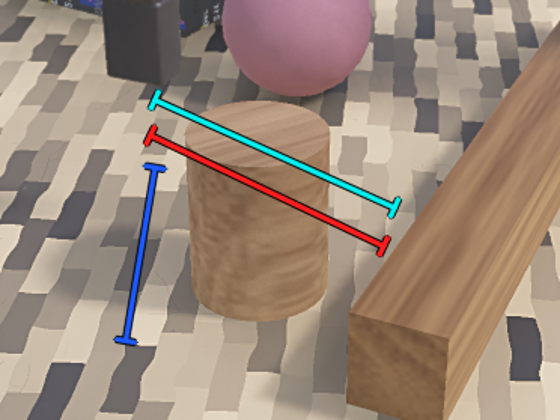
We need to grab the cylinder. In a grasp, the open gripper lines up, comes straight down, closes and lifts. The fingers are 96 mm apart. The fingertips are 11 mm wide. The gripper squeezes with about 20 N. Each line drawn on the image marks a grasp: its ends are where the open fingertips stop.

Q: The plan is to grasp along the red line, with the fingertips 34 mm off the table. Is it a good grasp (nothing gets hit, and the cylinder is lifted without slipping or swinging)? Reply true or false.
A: true
